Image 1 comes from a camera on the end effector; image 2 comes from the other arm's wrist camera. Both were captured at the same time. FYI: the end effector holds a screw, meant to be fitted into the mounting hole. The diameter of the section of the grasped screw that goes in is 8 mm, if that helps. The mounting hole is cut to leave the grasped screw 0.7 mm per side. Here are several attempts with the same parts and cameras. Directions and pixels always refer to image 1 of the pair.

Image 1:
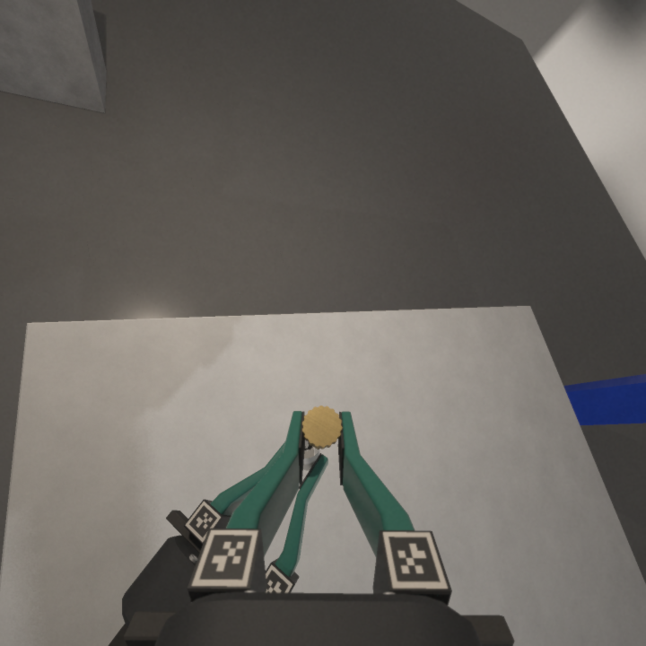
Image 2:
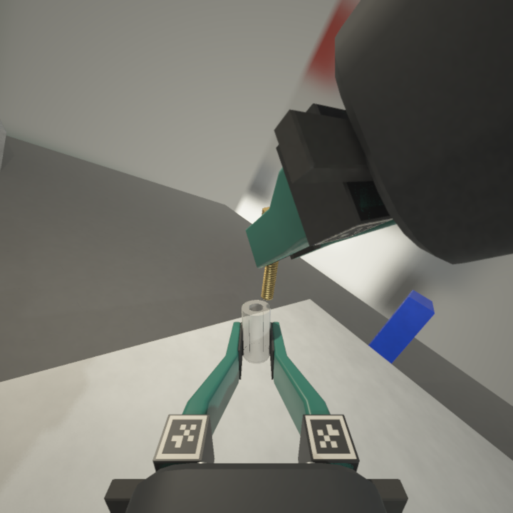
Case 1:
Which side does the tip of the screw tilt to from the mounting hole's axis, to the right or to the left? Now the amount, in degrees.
2° left
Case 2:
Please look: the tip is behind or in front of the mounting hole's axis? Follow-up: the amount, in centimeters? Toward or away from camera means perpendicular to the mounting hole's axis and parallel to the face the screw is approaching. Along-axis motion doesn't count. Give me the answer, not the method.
0.17 cm in front
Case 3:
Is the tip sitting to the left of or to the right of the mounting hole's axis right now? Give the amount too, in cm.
0.78 cm right
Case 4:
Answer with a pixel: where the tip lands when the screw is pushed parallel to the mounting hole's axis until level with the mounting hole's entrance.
(318, 444)
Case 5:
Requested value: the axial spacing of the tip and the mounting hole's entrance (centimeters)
0.53

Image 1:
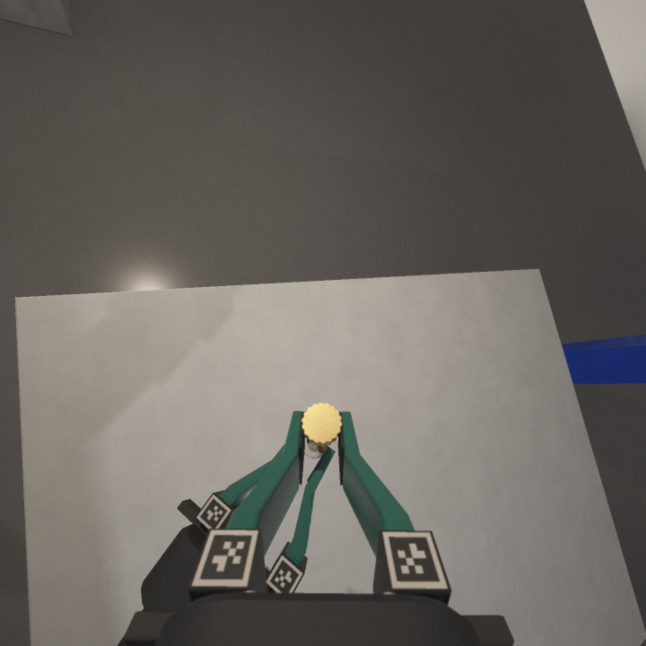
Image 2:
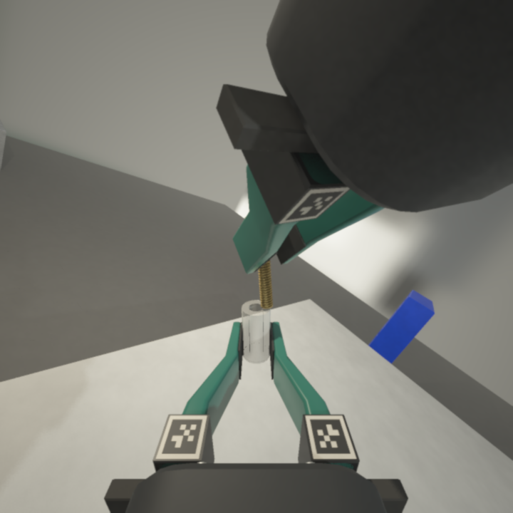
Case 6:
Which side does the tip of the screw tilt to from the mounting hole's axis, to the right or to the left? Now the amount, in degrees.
0°
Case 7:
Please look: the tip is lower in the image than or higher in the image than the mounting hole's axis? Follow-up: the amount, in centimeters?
0.47 cm lower
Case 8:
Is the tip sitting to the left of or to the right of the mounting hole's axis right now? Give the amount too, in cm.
0.50 cm right
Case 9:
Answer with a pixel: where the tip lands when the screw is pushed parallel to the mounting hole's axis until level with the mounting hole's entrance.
(321, 447)
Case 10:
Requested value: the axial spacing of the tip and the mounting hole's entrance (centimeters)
0.16
